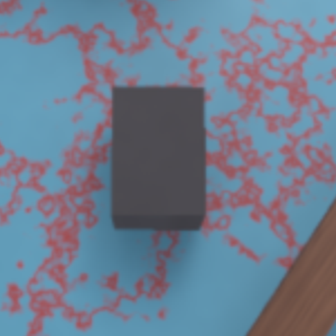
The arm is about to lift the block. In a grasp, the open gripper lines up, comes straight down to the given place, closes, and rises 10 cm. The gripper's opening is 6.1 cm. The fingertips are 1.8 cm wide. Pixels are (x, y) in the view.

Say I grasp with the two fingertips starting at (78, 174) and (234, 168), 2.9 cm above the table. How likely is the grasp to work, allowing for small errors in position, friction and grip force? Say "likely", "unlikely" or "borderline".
likely
